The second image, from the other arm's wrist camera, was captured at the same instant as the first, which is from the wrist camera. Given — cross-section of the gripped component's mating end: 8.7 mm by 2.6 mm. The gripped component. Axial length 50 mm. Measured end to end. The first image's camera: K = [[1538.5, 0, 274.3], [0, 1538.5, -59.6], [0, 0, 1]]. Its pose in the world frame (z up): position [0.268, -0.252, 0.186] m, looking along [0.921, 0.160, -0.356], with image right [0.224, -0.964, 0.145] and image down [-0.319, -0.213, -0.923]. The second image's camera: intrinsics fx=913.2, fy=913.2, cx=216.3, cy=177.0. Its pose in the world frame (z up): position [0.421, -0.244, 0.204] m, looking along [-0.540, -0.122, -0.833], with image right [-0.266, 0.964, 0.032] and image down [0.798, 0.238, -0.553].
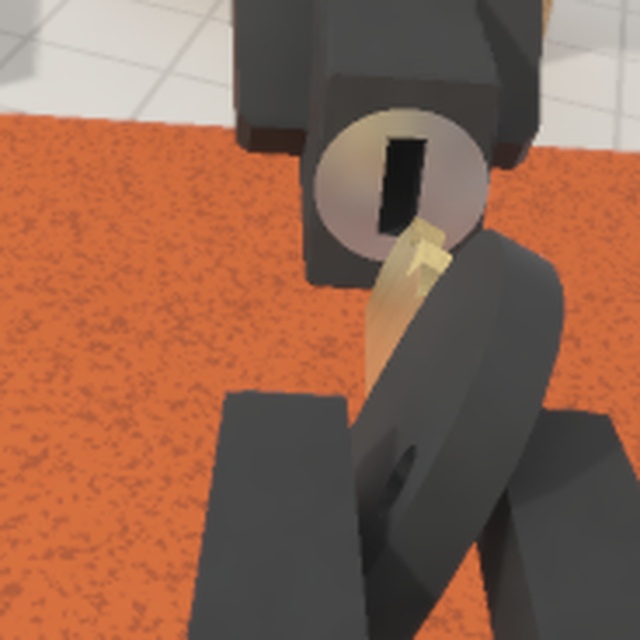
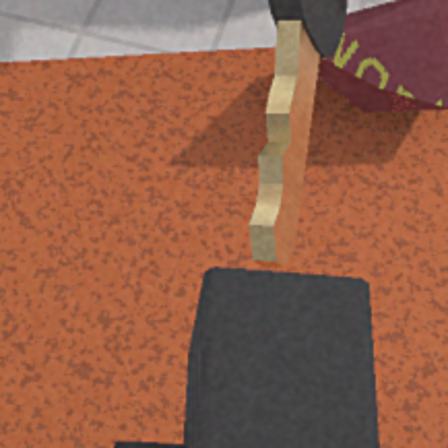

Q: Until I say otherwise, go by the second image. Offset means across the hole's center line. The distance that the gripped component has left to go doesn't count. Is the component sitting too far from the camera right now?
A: Yes

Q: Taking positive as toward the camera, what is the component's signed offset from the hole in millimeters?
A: -2 mm

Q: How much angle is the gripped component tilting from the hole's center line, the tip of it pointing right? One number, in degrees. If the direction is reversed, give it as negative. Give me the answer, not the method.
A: -7.4

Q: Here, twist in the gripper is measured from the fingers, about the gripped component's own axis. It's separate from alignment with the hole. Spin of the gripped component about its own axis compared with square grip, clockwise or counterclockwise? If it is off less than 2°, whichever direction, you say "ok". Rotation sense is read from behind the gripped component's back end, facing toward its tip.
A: clockwise

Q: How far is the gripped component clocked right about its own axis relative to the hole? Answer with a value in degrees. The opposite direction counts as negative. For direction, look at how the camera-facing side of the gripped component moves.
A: -24.1

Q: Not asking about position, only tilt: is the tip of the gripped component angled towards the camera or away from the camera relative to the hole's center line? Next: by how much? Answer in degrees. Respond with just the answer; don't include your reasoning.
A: away, 15.2°

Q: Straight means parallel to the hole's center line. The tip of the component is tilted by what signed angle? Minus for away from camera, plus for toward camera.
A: -15.2°
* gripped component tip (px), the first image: (405, 257)
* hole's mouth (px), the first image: (401, 187)
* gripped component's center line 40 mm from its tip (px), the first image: (424, 458)
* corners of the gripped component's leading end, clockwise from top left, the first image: (399, 235), (428, 251), (412, 279), (383, 263)
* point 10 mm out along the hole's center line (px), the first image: (412, 251)
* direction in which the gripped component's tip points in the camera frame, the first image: [0.06, -0.07, 1.00]
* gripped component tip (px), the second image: (268, 263)
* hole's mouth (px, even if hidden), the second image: (271, 318)
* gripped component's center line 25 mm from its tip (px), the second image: (298, 46)
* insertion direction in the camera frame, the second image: [-0.04, 0.84, -0.54]
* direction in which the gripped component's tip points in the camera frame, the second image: [-0.15, 0.94, -0.29]
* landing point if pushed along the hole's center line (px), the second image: (267, 328)
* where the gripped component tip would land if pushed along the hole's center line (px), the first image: (398, 211)

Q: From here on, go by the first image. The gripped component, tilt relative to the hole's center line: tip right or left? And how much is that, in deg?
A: right, 1.0°

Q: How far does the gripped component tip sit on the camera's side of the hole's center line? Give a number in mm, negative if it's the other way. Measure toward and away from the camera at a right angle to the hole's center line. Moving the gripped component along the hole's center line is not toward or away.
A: -2

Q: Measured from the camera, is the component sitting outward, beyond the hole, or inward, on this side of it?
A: Outward

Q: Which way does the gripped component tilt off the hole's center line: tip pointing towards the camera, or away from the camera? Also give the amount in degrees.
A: away, 16.9°

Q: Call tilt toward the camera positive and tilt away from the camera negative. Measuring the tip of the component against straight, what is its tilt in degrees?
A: -16.9°
